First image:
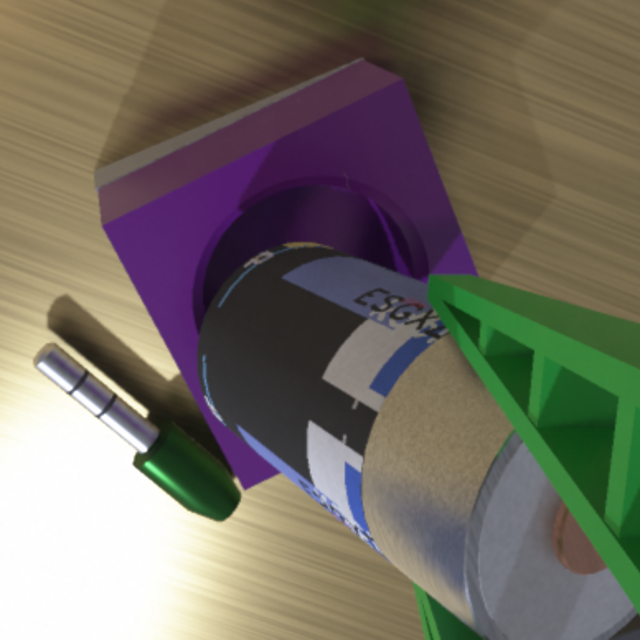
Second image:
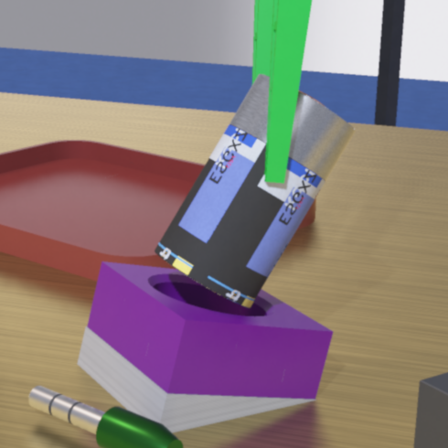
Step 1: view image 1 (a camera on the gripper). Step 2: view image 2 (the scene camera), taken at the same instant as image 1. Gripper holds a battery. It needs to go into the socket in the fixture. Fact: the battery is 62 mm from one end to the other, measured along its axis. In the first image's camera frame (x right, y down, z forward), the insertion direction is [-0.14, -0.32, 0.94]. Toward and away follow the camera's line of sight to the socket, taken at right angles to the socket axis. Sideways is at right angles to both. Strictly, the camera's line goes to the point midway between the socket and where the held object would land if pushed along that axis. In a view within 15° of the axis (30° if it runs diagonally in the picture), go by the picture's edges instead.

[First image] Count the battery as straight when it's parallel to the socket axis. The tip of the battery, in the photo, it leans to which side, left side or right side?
left
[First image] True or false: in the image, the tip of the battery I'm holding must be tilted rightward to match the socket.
True
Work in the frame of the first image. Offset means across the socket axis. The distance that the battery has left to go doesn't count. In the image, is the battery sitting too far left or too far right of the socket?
Left
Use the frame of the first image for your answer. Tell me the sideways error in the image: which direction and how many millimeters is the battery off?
Left, 7 mm
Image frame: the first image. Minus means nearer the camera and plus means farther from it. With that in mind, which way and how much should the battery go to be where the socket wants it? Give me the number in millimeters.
-3 mm
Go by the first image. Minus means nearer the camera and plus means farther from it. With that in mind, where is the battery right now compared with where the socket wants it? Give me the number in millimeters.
+3 mm
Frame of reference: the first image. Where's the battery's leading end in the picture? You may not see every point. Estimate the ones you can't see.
[289, 343]
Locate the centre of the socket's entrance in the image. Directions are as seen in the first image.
[312, 293]
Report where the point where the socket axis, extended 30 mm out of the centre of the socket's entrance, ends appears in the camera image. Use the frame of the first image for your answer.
[367, 376]
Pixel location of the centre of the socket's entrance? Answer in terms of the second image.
[211, 294]
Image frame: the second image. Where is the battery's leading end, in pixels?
[201, 279]
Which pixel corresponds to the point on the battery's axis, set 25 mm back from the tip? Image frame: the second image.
[244, 207]
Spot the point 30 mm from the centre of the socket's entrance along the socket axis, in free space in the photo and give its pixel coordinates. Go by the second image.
[235, 199]
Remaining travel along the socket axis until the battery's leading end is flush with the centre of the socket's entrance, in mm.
5 mm
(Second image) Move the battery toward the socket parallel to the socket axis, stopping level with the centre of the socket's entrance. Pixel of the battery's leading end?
[197, 296]
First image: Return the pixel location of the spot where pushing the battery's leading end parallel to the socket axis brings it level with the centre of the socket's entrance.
[282, 330]
